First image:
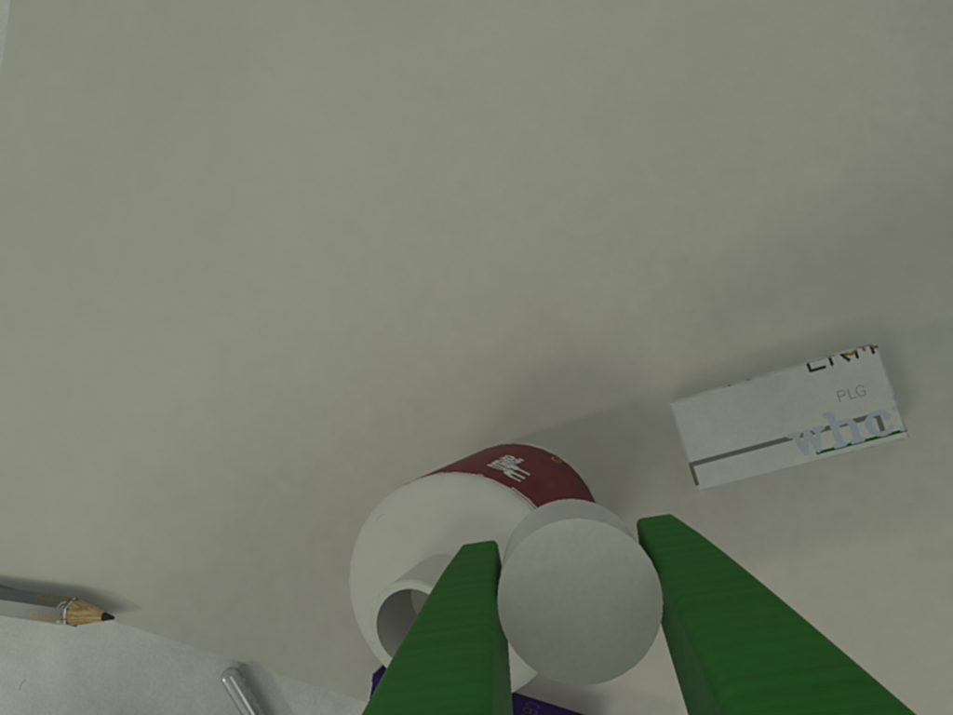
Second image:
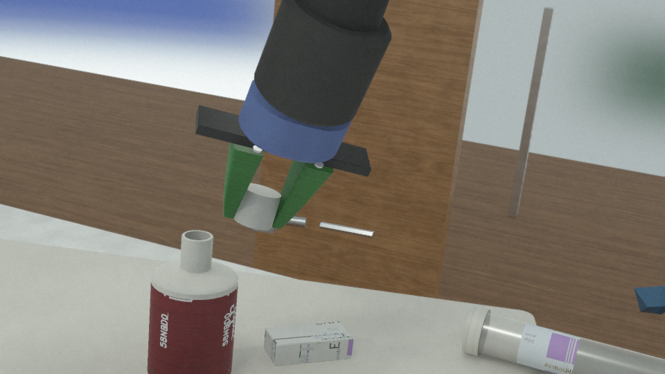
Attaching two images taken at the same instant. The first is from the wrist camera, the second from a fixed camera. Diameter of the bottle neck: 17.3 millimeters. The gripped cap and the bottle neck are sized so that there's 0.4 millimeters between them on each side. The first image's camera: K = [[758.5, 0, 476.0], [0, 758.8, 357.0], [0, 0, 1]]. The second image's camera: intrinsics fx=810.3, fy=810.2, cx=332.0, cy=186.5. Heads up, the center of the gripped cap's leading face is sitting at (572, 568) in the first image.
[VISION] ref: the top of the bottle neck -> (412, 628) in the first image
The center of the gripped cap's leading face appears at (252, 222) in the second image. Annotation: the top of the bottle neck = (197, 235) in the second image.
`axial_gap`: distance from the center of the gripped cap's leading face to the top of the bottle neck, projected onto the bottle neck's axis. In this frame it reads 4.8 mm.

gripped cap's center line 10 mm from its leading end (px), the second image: (257, 206)
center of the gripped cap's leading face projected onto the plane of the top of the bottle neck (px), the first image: (576, 560)
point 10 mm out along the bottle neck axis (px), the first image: (391, 648)
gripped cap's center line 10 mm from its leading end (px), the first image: (575, 583)

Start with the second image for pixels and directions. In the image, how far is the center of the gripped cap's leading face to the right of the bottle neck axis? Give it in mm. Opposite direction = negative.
30.2

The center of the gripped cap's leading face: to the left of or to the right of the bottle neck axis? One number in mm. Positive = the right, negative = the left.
30.2
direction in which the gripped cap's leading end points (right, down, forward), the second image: [-0.30, 0.93, 0.22]
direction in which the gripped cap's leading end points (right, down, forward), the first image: [0.07, 0.05, 1.00]
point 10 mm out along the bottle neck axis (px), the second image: (198, 218)

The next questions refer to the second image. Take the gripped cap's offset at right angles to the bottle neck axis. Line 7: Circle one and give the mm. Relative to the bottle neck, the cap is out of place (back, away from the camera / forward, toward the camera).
Back, away from the camera, 13.4 mm

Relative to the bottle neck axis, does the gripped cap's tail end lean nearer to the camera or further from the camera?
further
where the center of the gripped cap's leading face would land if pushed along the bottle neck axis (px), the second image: (251, 230)
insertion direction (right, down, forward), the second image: [-0.10, 0.95, 0.29]
